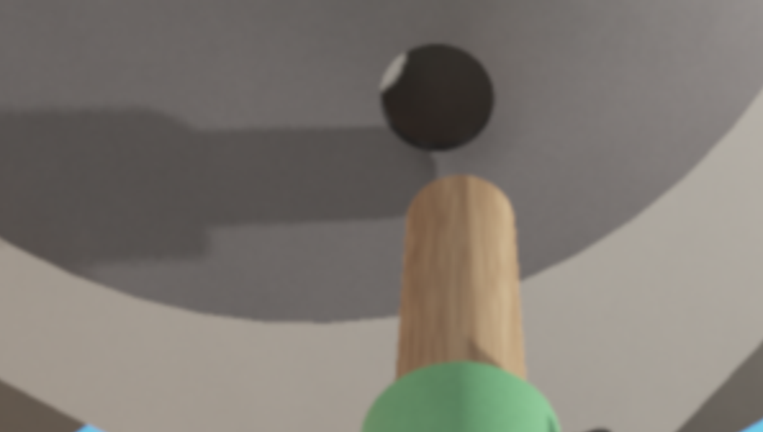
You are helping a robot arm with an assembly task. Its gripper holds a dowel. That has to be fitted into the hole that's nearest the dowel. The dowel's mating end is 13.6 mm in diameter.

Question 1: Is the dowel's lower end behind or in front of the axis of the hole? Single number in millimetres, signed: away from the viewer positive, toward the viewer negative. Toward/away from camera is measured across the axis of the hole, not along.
+10
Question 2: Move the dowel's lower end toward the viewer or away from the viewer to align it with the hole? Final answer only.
Toward
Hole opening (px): [437, 98]
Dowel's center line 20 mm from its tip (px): [460, 303]
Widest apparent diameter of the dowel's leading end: 107 px
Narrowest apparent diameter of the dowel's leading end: 95 px
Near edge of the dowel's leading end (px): [461, 175]
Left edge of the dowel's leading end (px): [406, 223]
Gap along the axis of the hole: 16 mm
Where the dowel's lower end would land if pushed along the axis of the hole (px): [460, 171]
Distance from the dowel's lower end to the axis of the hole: 11 mm
